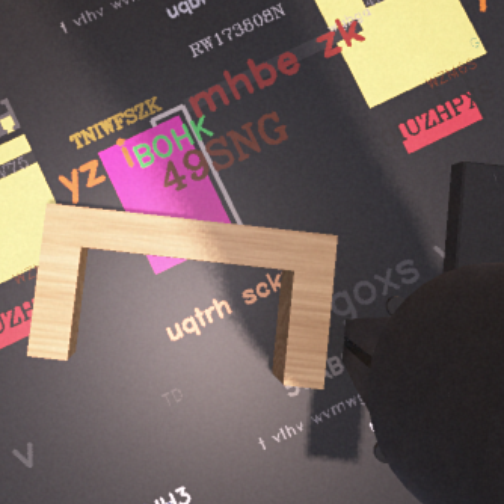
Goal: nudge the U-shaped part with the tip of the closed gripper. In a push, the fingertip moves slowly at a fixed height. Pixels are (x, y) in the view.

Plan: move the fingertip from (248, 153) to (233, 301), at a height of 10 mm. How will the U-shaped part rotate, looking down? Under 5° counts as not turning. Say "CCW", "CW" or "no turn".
CW
